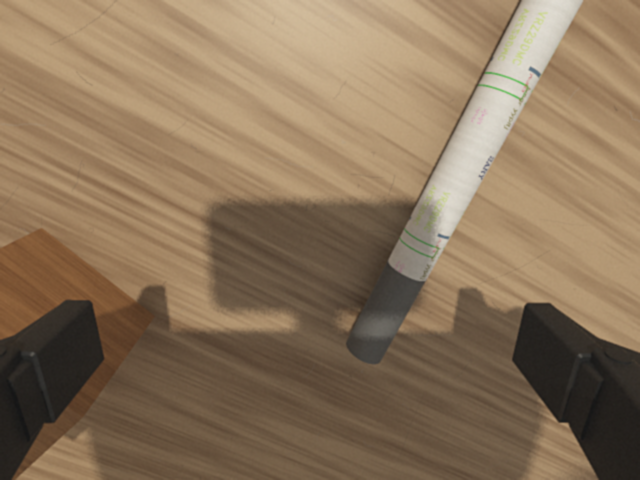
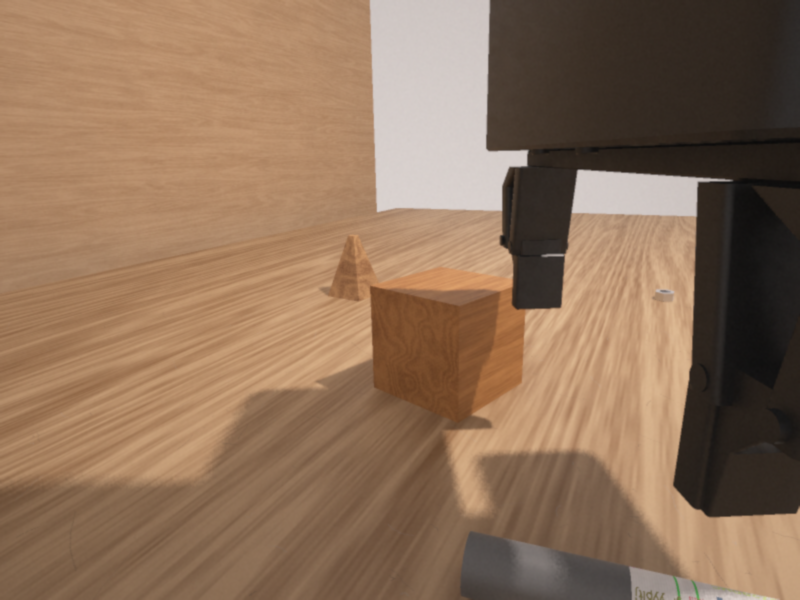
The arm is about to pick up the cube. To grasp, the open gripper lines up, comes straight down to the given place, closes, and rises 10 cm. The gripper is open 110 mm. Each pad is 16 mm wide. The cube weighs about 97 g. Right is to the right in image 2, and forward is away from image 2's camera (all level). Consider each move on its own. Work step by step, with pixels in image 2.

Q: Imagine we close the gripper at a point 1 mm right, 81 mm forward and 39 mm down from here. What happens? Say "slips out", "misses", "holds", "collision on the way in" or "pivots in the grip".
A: Open fingertips: (499, 333) and (568, 436)
Their height above the table: 16 mm
Way in: clear.
The fingers overlap it by 38 mm from their tips.
They meet a corner or a slope.
That's too steep for friction to hold.
Answer: slips out

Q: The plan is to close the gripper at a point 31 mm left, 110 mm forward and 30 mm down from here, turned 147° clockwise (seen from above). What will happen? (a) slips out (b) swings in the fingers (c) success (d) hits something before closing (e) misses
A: Open fingertips: (392, 310) and (534, 369)
Their height above the table: 25 mm
Way in: clear.
The fingers overlap it by 29 mm from their tips.
Width at the pads: 58 mm
Once gripped, the pads press on it about 10° from head-on.
Weight: about 97 g
Center of mass: (448, 335), 6 mm horizontally from the middle of where it's gripped
The pads can hold that.
Answer: c
